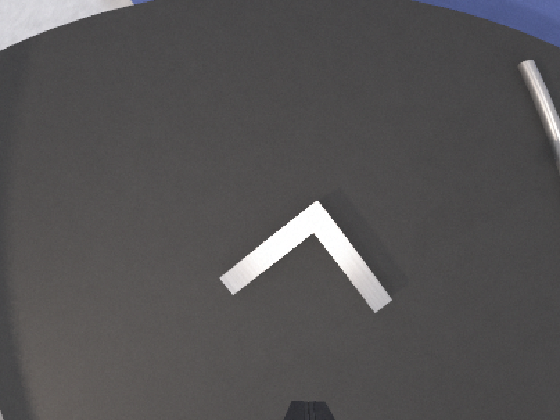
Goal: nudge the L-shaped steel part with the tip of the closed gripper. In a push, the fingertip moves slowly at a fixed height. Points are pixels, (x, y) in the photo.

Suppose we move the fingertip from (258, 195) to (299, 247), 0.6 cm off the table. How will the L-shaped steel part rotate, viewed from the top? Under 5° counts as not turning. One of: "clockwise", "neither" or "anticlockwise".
neither
